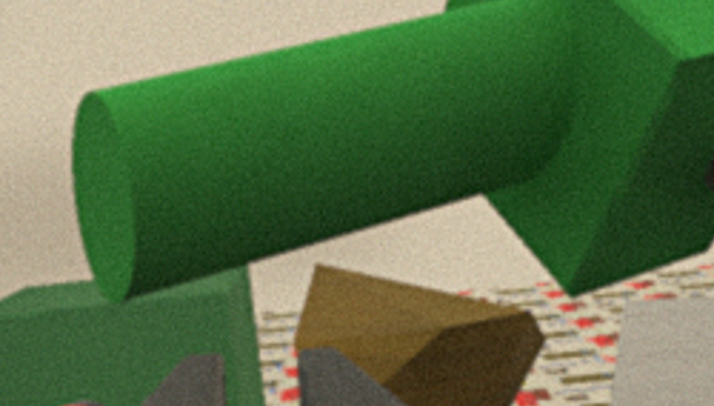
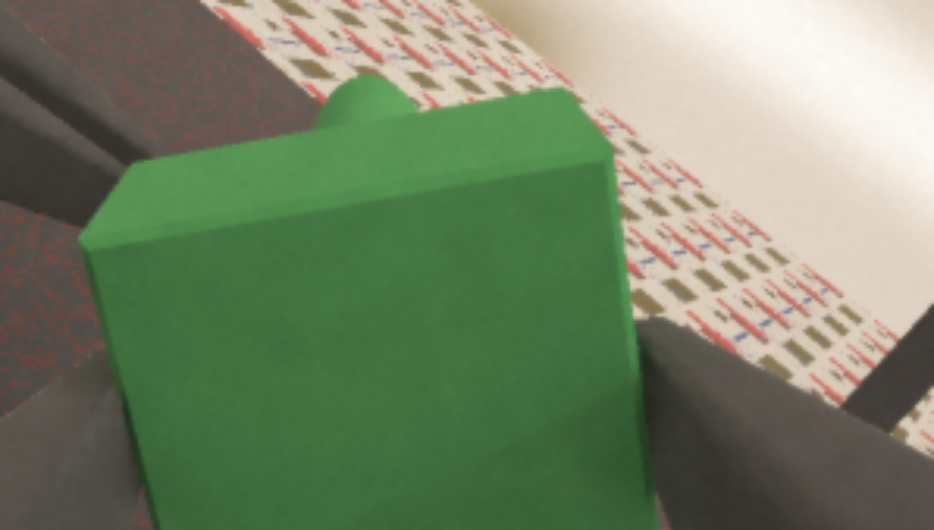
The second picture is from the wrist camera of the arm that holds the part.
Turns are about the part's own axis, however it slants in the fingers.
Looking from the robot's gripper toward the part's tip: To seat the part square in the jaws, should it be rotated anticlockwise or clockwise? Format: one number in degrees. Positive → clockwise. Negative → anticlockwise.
7
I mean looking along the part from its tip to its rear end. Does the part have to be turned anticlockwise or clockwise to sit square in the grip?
Anticlockwise
